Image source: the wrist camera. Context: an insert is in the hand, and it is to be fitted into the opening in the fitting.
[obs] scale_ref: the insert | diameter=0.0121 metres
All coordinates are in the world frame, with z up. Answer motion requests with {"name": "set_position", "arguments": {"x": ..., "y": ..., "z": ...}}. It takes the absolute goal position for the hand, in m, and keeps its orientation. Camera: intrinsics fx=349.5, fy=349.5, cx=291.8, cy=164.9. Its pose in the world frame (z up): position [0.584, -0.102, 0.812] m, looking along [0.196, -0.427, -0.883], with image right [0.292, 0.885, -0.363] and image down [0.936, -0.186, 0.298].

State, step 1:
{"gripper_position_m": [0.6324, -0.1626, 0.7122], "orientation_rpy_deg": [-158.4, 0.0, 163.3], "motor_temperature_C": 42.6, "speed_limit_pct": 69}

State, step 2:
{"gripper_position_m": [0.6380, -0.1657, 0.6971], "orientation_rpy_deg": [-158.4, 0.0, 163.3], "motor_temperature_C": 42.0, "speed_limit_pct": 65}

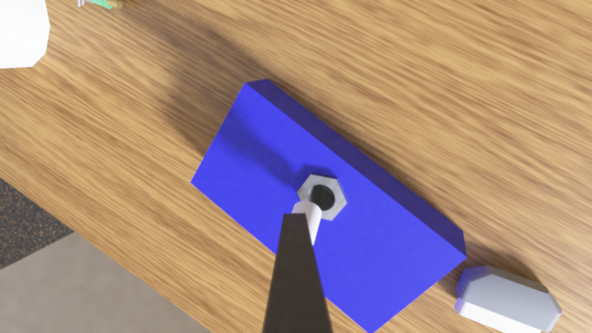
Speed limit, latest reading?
65%
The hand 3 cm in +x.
{"name": "set_position", "arguments": {"x": 0.6680, "y": -0.1657, "z": 0.6971}}
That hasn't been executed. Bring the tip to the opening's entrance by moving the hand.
{"name": "set_position", "arguments": {"x": 0.6356, "y": -0.1608, "z": 0.6901}}
